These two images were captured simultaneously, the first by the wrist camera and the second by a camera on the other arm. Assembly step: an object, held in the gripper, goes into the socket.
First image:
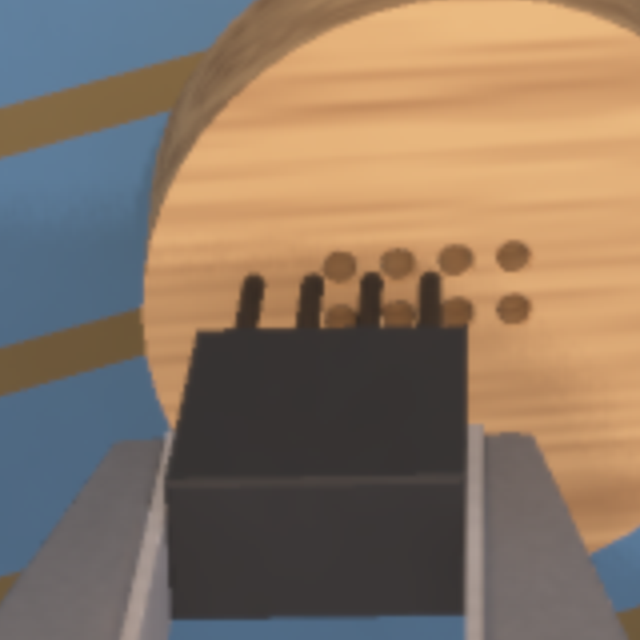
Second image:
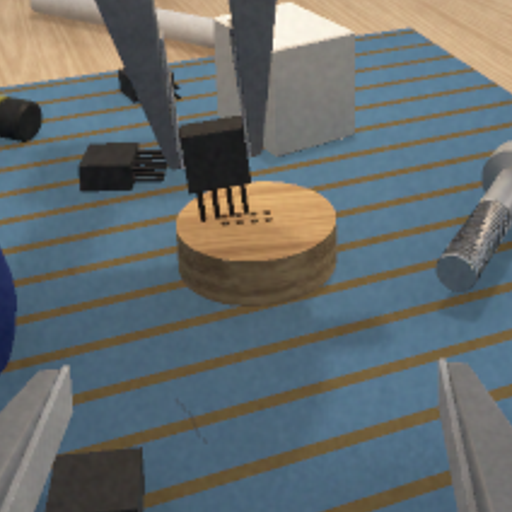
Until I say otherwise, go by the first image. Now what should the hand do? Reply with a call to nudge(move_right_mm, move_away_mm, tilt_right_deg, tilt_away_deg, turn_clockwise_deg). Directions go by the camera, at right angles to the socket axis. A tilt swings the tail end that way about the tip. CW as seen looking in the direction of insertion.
nudge(5.1, 0.5, 6, 0, 0)
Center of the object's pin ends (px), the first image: (343, 309)
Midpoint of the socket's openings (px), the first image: (427, 290)
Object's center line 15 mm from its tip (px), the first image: (327, 454)
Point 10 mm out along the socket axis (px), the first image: (440, 379)
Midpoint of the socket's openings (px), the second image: (246, 217)
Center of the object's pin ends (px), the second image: (224, 213)
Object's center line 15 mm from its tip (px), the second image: (216, 158)
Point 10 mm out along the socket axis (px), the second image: (244, 181)
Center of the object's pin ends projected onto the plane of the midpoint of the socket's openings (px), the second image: (225, 219)
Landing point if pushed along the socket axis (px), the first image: (341, 295)
